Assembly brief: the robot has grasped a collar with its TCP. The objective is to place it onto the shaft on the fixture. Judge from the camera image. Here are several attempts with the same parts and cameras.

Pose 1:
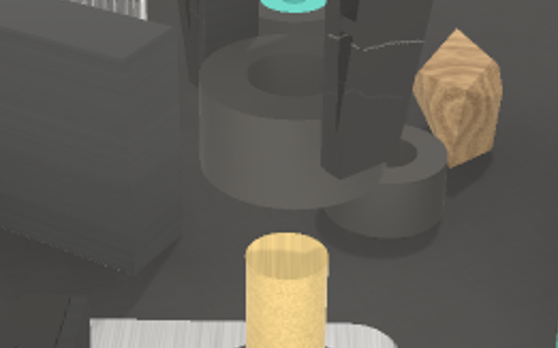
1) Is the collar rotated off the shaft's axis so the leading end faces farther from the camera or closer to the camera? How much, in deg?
0.0 degrees

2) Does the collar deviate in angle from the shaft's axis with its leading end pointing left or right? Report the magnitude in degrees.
0.0 degrees

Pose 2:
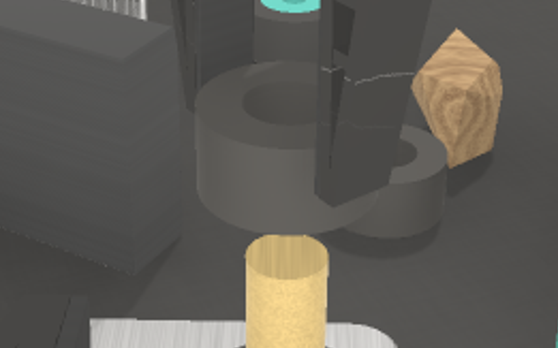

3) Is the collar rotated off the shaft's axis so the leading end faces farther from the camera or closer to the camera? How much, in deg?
0.0 degrees

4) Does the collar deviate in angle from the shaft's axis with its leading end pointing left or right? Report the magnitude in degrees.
0.0 degrees

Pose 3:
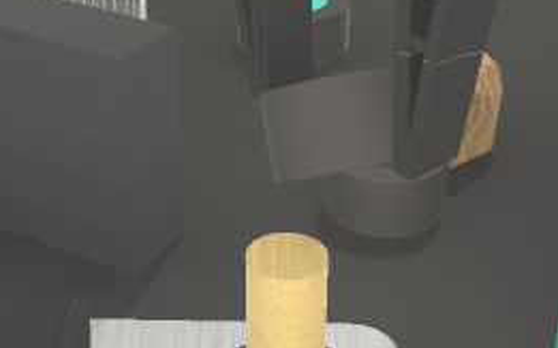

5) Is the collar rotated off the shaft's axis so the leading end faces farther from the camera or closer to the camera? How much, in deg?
Closer, 31.2 degrees

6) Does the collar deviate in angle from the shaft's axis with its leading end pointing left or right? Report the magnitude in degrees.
Right, 12.0 degrees

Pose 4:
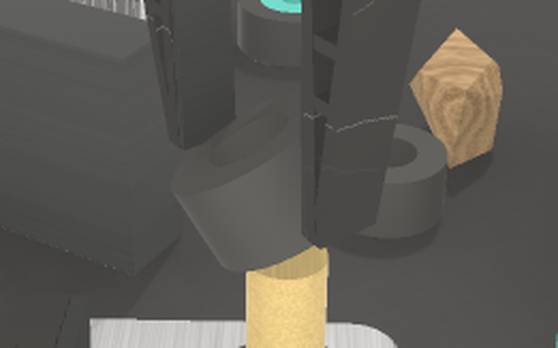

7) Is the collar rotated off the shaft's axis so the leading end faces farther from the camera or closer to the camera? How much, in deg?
Closer, 8.7 degrees

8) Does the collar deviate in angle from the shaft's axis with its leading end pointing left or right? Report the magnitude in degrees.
Right, 31.1 degrees

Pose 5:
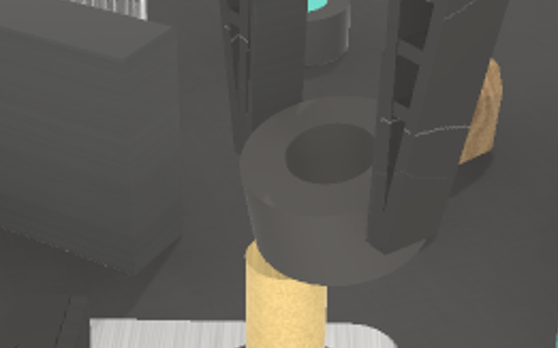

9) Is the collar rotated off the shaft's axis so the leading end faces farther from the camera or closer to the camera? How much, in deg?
Farther, 10.1 degrees

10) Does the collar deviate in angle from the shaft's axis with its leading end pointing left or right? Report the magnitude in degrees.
Right, 8.4 degrees
